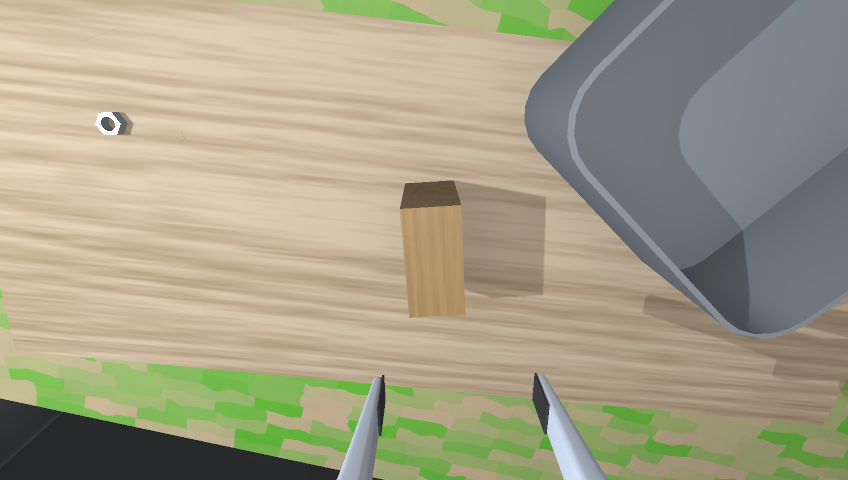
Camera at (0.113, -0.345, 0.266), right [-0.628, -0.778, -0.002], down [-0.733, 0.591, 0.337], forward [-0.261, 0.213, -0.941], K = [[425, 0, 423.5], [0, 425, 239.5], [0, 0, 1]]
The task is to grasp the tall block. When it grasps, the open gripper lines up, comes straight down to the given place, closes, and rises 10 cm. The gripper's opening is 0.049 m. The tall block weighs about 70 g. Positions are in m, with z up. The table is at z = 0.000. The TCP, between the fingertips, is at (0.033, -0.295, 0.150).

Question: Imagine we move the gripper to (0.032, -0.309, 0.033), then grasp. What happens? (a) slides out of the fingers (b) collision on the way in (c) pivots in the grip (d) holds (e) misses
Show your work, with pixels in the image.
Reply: Open fingertips: (423, 243) and (506, 242)
Their height above the table: 0.033 m
Way in: a finger hits the tall block at (422, 252).
Answer: b
